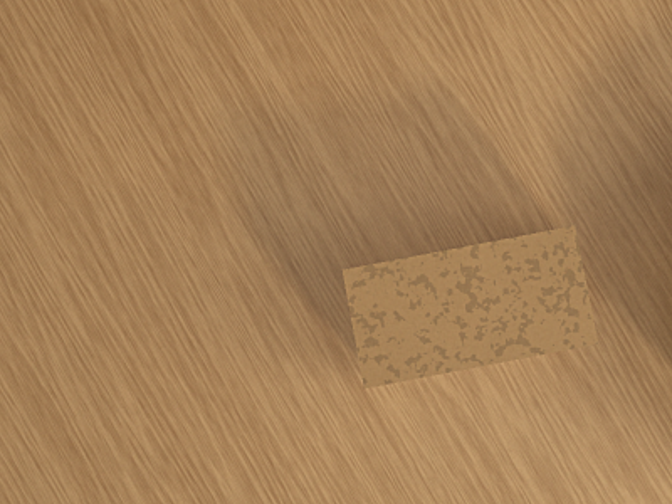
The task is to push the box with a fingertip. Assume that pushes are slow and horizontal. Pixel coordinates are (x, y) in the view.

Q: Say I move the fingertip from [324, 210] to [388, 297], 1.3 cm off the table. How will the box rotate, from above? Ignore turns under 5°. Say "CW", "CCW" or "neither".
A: CCW
